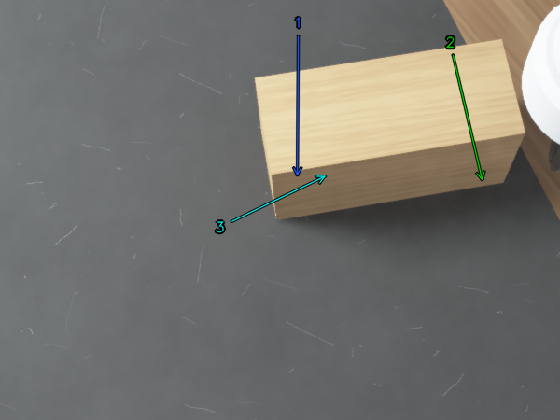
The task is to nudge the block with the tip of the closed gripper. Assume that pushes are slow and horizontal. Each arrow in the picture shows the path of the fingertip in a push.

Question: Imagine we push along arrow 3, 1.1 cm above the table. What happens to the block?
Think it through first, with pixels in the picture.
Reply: The push goes from [231, 221] to [324, 176].
In the picture, it goes mostly right.
The center of mass is at [385, 132]. Projected to the push's height, it's at [382, 149].
The push's line passes through the center of mass.
Pushing right, through the center of mass, slides it with almost no turn.
Answer: It slides along with almost no turn.
